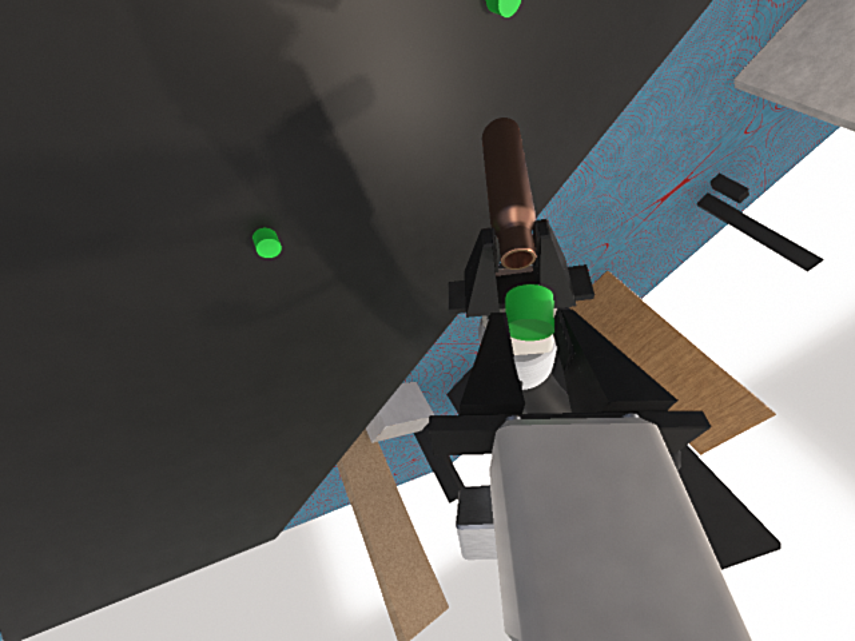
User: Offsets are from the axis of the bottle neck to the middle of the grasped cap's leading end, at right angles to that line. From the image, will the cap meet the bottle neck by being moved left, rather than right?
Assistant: Yes
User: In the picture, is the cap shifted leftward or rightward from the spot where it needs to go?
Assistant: It's shifted rightward.
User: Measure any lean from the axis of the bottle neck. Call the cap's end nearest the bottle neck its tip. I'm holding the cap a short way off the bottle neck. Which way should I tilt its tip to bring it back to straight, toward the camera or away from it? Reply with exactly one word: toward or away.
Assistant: toward
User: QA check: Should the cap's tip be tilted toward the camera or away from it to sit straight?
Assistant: The tip should be tilted 3° toward the camera.
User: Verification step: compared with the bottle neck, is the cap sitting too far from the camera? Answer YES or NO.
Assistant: YES
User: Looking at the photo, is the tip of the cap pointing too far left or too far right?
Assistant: It's pointing too far right.
